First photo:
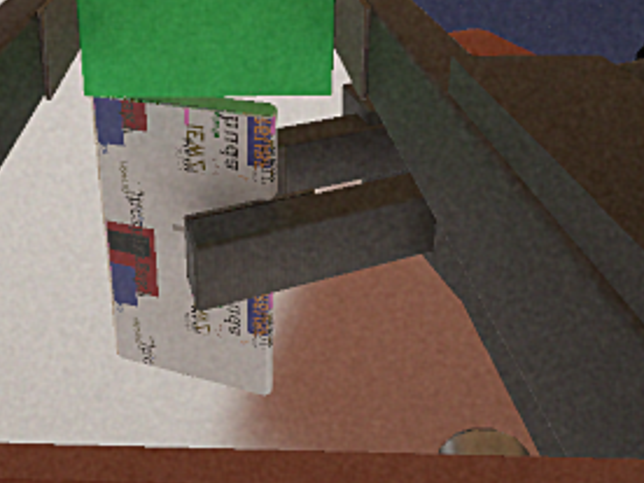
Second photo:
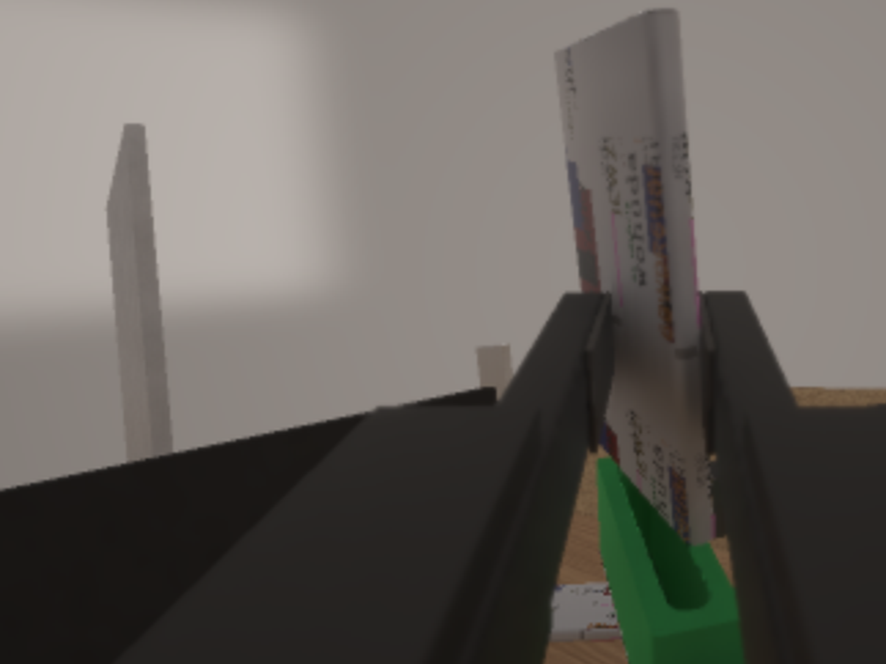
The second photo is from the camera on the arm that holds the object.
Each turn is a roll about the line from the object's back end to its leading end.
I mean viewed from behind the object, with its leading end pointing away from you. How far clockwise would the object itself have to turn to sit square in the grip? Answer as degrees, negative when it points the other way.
28
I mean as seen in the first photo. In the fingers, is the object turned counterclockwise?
No
